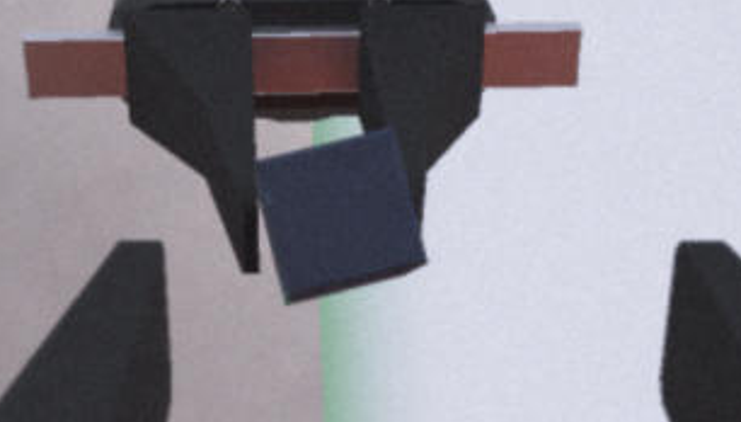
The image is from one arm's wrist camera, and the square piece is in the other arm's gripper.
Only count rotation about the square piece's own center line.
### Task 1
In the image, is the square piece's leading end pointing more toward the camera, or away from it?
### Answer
Toward
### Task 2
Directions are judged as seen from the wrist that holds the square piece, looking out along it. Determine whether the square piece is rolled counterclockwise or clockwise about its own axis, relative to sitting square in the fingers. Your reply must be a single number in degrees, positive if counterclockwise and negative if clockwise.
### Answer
-12
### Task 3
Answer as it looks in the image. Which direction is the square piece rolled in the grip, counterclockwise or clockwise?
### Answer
Counterclockwise
